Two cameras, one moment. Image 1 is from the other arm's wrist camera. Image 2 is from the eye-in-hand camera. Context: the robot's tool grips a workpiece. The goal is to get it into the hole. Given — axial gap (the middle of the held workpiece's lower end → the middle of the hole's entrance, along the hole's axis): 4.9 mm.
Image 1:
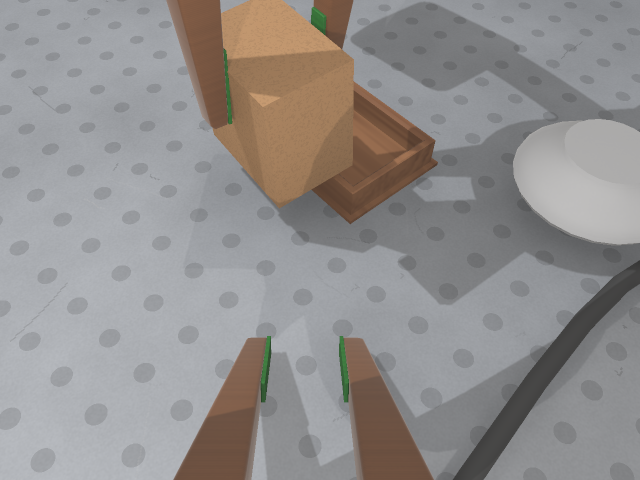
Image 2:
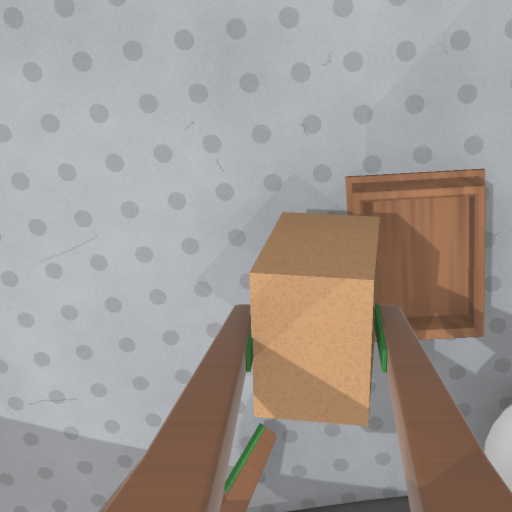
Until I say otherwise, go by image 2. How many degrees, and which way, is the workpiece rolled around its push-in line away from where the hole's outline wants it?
5° clockwise.

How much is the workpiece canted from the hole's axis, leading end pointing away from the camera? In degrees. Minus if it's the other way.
0

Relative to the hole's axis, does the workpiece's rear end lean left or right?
Left

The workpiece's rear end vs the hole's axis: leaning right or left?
Left
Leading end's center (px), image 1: [281, 149]
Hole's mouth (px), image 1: [345, 126]
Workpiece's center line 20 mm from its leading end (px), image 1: [275, 105]
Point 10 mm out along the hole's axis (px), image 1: [347, 104]
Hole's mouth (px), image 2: [420, 268]
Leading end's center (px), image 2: [330, 275]
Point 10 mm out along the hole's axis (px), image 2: [424, 282]
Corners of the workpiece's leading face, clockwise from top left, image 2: [282, 211], [379, 216], [374, 336], [284, 330]
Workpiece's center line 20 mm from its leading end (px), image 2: [322, 307]
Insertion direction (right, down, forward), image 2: [0.02, -0.31, 0.95]
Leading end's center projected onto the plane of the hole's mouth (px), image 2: [330, 269]
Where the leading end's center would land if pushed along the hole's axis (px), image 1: [282, 159]

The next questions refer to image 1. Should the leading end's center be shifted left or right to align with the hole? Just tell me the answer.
Right

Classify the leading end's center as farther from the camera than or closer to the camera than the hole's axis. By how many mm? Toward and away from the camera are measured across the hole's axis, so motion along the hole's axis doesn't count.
17.8 mm closer

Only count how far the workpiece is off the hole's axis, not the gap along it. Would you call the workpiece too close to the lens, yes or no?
Yes
